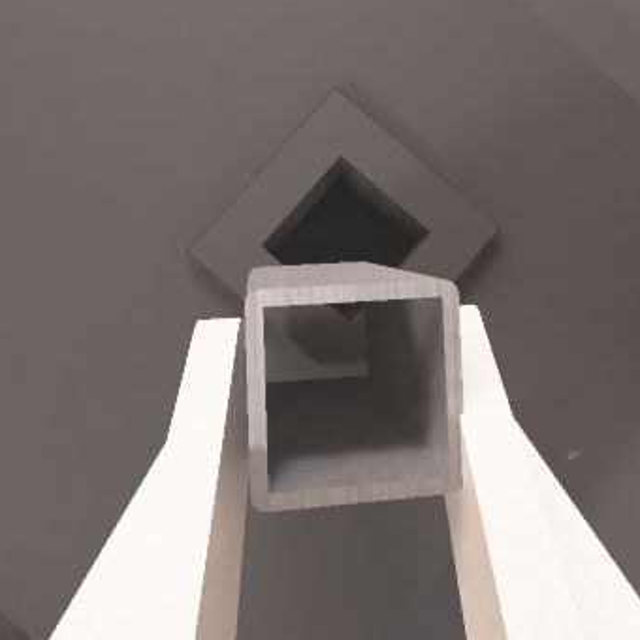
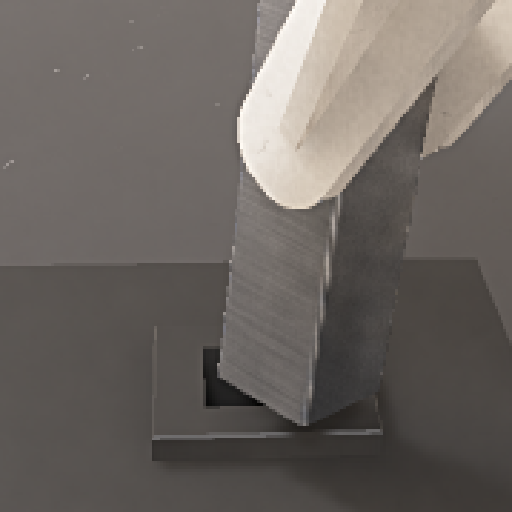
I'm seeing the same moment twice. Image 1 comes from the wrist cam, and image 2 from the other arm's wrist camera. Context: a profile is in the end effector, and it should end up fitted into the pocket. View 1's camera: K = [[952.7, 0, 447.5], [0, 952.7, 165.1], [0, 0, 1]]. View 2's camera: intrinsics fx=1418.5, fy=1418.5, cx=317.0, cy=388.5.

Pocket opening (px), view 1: [346, 239]
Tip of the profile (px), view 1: [313, 326]
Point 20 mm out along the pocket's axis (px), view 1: [350, 225]
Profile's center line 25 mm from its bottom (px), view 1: [329, 350]
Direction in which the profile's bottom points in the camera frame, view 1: [-0.20, 0.07, 0.98]
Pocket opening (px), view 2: [262, 375]
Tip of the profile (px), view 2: [299, 381]
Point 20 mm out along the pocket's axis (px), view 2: [262, 237]
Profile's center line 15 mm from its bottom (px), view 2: [315, 274]
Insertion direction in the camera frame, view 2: [-0.02, 0.86, 0.51]
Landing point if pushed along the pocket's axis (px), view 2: [298, 418]
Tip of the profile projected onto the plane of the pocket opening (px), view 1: [314, 325]
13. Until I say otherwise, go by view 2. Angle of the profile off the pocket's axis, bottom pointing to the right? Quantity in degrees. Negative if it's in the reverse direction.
-6
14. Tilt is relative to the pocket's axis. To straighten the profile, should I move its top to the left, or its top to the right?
Top to the left
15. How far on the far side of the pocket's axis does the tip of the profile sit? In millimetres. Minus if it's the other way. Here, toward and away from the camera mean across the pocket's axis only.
-10.7
